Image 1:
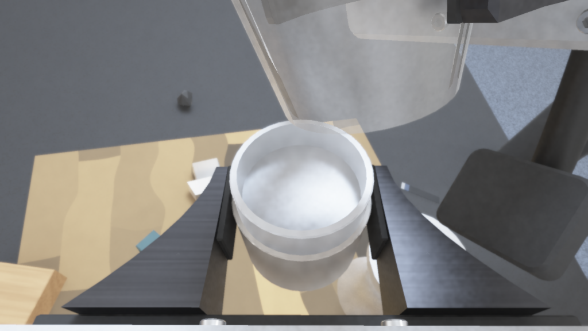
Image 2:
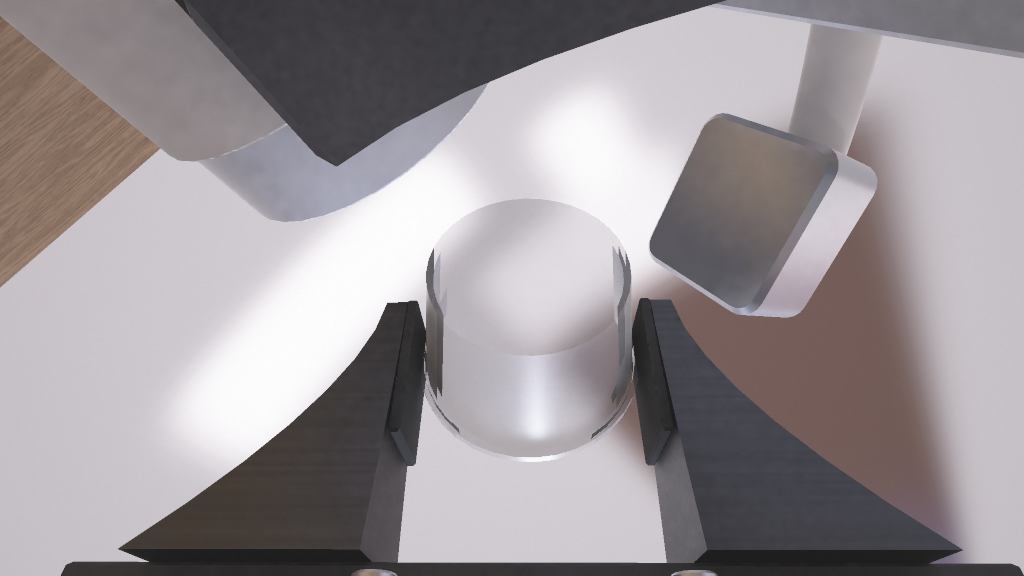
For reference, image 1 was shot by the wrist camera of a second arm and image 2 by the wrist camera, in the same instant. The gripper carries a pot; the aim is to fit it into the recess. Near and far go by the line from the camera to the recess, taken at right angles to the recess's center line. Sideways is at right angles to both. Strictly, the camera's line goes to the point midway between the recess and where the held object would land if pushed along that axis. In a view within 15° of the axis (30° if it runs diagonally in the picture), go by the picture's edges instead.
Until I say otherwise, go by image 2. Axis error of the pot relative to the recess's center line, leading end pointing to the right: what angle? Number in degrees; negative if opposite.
21.6
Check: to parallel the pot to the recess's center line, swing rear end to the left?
no
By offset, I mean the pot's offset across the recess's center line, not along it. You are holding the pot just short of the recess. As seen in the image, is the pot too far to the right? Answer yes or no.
Yes
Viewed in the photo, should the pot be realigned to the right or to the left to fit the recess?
Left
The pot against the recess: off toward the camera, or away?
toward the camera
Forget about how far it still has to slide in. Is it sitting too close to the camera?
Yes
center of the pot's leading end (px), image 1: (365, 91)
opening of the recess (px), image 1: (301, 170)
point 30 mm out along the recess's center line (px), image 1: (301, 82)
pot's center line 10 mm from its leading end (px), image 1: (358, 38)
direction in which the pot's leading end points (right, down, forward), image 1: [0.25, 0.81, 0.53]
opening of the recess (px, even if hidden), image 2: (369, 108)
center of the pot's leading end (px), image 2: (528, 268)
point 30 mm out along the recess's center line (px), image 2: (478, 245)
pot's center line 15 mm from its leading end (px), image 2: (528, 322)
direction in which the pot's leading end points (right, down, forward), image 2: [-0.03, -0.62, -0.78]
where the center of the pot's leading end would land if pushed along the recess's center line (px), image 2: (422, 119)
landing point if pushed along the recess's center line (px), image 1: (346, 178)
